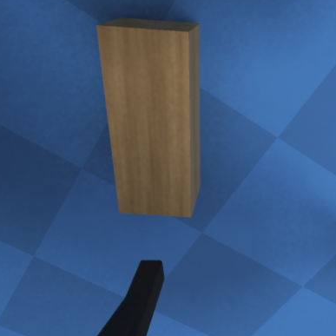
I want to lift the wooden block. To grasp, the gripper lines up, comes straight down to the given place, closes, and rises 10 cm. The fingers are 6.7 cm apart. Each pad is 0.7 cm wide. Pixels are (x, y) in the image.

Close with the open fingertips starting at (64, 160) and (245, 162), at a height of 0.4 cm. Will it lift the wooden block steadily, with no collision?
Yes
